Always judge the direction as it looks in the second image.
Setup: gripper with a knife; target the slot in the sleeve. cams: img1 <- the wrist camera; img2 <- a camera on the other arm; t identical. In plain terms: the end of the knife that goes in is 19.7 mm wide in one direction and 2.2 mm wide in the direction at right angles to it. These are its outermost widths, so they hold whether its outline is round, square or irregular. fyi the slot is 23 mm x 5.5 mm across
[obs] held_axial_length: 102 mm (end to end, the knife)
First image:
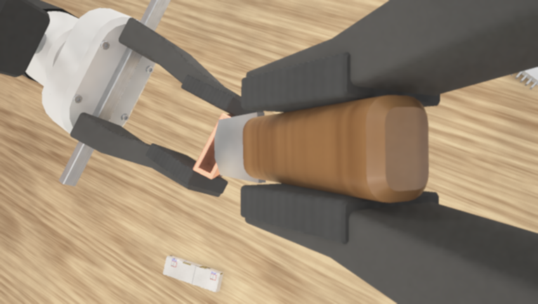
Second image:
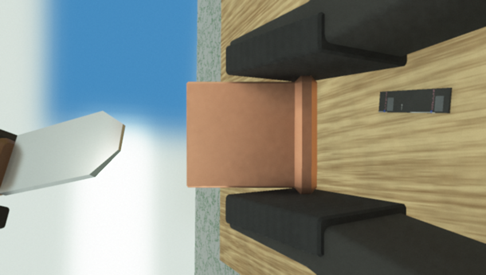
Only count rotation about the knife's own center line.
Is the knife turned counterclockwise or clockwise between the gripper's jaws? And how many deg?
clockwise, 2 deg
